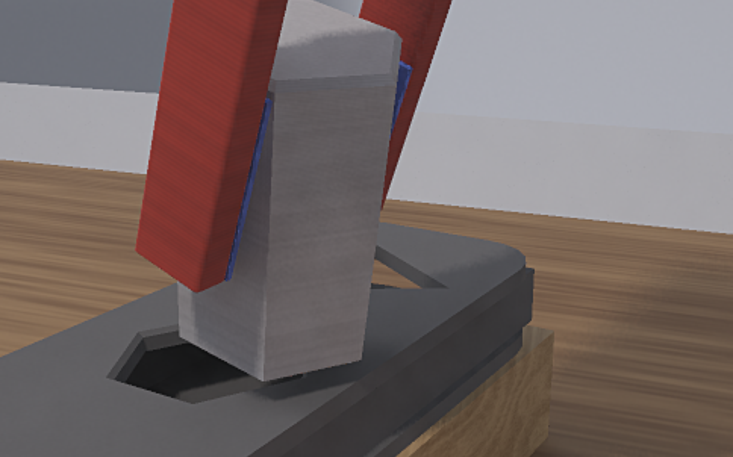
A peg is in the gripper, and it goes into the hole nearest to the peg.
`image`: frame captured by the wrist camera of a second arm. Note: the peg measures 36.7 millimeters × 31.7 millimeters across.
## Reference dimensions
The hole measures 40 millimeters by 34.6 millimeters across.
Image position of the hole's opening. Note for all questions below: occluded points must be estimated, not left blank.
[217, 353]
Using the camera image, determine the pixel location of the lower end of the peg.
[278, 323]
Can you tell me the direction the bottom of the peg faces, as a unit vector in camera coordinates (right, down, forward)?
[-0.16, 0.74, 0.65]
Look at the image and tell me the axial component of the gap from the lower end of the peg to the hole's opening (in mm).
8.6
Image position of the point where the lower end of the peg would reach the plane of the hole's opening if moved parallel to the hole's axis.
[282, 365]
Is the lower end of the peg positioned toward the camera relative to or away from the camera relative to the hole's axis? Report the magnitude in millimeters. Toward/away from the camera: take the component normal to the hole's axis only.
8.1 mm toward
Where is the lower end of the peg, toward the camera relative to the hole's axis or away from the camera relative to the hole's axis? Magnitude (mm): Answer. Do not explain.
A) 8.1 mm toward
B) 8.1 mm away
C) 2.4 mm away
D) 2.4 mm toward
A
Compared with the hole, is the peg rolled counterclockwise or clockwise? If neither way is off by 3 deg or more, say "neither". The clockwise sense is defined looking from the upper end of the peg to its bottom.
neither
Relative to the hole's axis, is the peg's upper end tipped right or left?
right
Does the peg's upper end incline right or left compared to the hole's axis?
right
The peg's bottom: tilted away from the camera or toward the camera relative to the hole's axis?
away
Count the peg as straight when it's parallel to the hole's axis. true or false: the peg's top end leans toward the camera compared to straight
true
